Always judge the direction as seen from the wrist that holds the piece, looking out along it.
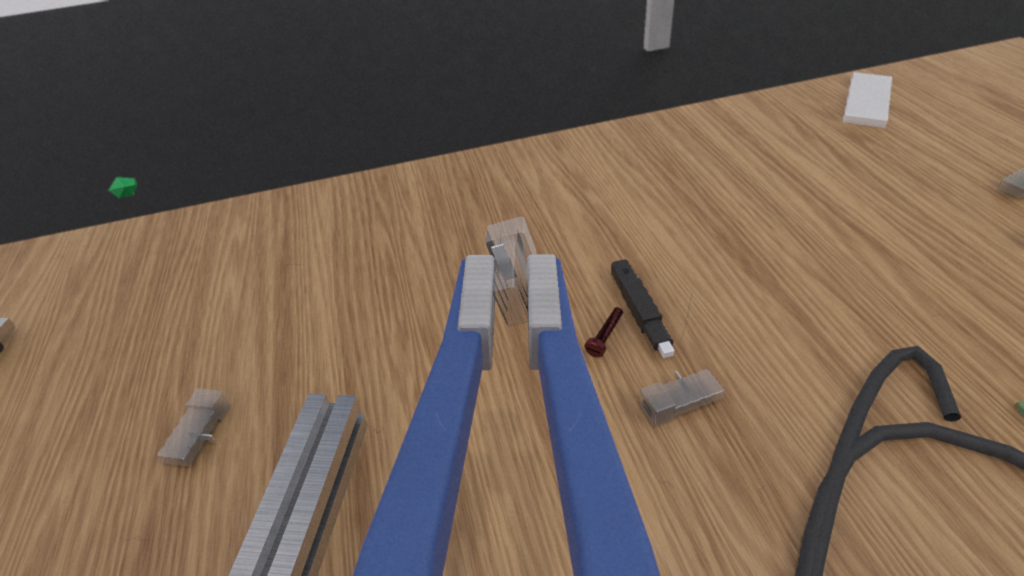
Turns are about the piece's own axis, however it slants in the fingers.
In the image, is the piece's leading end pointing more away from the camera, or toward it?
Away

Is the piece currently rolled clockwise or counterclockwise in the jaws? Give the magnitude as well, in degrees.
17.5° counterclockwise
